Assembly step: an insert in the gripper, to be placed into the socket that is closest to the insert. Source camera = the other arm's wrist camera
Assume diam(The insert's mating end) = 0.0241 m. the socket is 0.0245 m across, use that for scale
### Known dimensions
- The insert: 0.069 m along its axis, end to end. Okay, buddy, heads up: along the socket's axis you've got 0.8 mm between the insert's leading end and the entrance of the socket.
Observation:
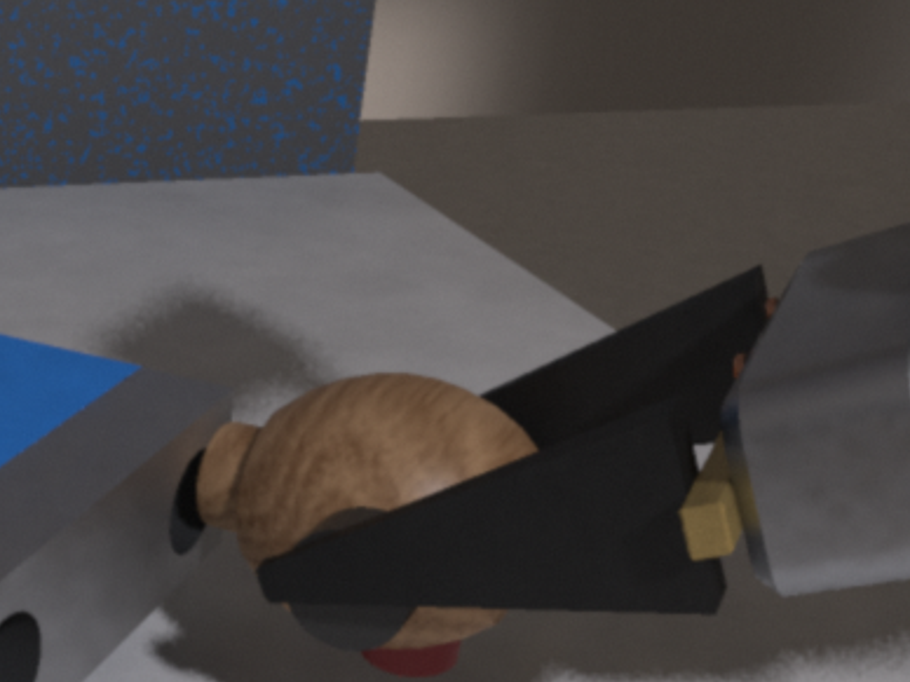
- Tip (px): (220, 473)
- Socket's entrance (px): (194, 502)
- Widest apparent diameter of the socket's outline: 110 px
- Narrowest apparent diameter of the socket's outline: 39 px
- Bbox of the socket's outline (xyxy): [169, 447, 217, 555]
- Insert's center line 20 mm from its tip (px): (300, 492)
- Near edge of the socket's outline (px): (174, 497)
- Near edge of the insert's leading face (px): (200, 467)
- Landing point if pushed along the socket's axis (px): (217, 472)
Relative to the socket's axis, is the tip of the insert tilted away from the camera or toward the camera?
Away
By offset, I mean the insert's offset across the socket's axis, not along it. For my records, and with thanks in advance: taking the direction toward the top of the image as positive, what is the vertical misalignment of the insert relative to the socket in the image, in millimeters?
+7.7 mm
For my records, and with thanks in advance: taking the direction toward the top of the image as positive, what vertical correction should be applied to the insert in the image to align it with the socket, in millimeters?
-7.7 mm
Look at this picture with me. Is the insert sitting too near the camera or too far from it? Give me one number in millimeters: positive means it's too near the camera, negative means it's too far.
-9.2 mm
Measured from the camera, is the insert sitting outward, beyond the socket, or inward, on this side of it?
Outward
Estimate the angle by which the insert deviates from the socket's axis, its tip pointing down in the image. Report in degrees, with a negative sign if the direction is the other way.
1
